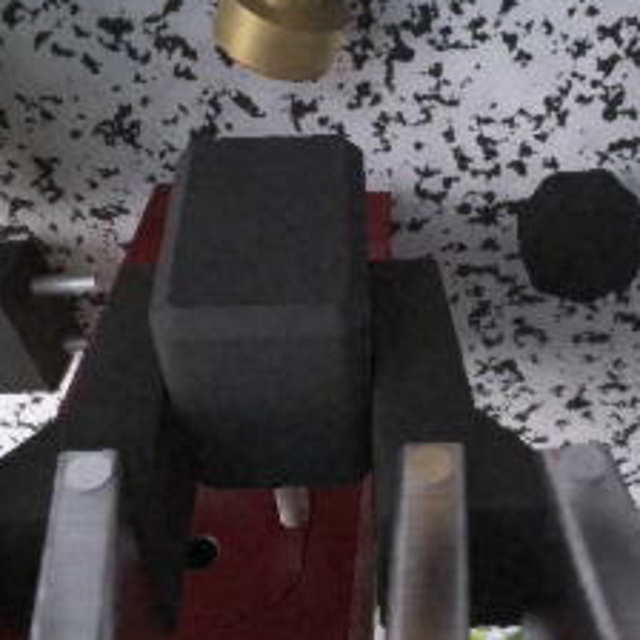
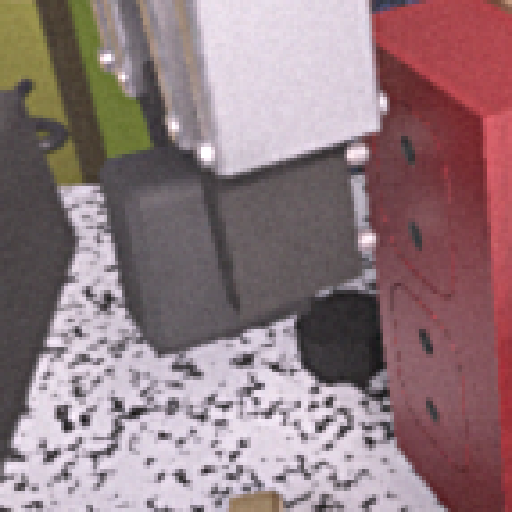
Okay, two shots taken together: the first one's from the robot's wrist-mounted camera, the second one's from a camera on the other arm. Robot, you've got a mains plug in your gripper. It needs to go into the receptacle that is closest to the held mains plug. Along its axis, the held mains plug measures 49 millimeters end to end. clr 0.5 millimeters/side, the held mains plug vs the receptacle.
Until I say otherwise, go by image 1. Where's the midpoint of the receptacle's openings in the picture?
[211, 498]

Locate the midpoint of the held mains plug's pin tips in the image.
[296, 462]

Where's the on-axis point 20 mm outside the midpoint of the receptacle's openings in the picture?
[193, 411]

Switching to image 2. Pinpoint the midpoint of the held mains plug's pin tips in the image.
[368, 195]

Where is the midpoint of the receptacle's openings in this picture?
[411, 193]

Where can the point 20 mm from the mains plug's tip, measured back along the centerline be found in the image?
[275, 220]

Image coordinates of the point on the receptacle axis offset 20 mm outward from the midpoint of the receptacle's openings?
[316, 226]

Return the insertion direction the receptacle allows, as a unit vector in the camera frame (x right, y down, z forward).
[0.86, -0.30, 0.42]

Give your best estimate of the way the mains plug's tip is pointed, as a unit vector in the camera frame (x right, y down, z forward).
[0.85, -0.24, 0.46]

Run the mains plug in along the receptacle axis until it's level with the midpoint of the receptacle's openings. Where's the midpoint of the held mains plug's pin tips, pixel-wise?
[385, 189]

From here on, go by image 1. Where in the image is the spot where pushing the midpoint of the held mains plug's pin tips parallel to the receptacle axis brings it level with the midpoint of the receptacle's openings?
[297, 476]

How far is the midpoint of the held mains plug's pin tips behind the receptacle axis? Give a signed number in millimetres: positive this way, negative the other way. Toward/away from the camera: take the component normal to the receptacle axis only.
1.3

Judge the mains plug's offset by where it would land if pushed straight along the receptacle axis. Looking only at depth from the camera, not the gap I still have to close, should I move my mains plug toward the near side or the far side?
Toward the near side.

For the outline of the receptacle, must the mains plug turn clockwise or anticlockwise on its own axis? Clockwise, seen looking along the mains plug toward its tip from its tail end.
clockwise

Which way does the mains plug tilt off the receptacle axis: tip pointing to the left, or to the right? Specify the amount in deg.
1° right

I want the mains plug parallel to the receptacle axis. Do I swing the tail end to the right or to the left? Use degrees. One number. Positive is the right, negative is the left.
1

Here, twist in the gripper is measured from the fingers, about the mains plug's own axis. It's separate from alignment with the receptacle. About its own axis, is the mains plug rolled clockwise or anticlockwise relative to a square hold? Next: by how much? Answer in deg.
0°

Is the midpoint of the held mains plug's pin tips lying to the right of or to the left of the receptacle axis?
right

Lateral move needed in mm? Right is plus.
-13.5 mm

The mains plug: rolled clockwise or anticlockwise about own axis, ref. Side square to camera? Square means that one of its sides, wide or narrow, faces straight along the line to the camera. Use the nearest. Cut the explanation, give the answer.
clockwise

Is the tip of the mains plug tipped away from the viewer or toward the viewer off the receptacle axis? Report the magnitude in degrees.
4° away

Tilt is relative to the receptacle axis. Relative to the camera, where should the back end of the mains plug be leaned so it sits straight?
Away from the camera

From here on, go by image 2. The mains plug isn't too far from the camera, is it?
Yes, it is.

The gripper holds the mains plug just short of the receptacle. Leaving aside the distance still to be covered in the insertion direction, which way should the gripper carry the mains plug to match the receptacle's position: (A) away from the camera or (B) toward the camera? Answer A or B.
B
